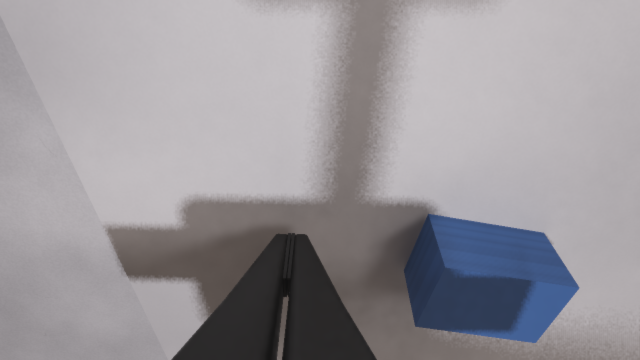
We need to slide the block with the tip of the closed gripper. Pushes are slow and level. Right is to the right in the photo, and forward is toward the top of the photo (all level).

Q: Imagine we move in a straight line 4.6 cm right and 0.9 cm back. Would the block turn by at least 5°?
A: No.

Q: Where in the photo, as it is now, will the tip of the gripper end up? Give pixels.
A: [428, 262]

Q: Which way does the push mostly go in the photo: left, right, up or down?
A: right
